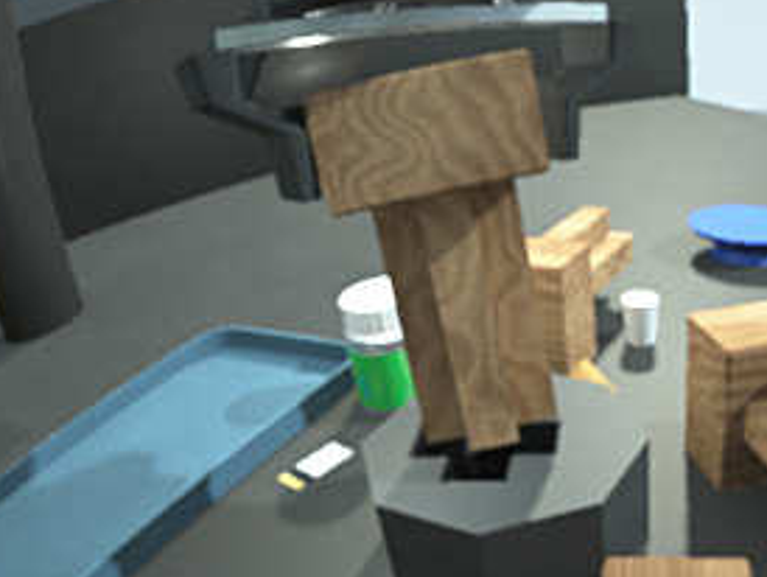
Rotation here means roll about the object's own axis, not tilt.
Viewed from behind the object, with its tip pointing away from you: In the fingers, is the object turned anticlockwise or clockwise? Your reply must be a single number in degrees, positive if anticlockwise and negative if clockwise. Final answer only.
-26

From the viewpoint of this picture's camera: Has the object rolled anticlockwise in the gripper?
no

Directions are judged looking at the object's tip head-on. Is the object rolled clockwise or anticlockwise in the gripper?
anticlockwise
